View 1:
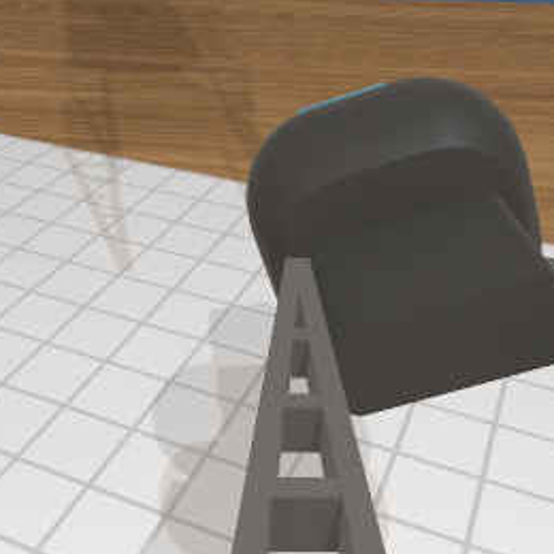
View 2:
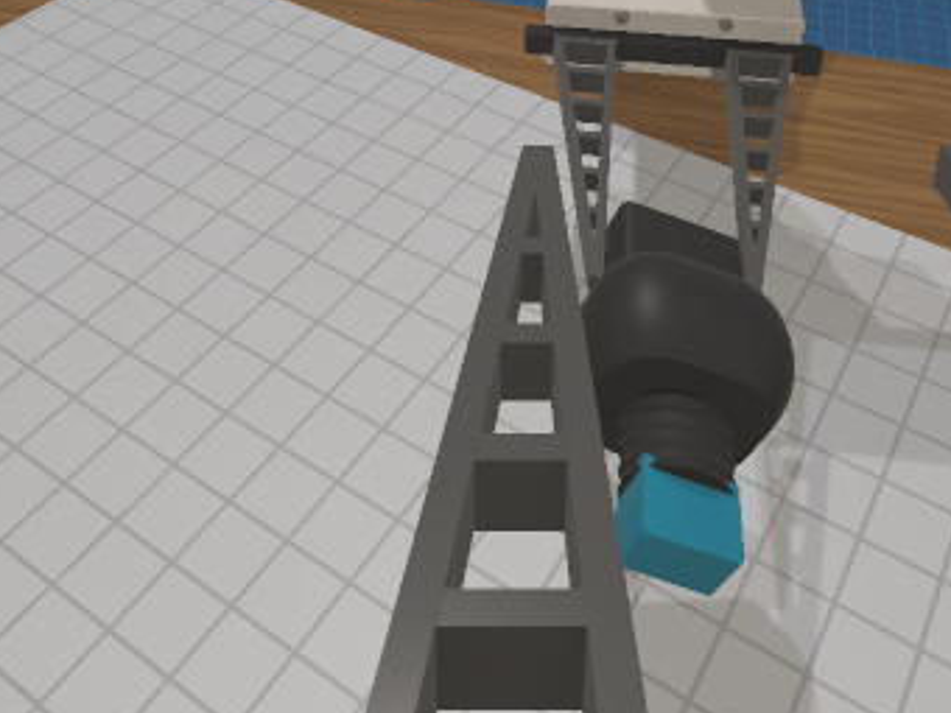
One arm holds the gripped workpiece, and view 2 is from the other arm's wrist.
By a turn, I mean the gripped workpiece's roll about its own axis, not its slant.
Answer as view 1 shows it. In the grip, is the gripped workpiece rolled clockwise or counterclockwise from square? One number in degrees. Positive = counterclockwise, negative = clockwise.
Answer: +19
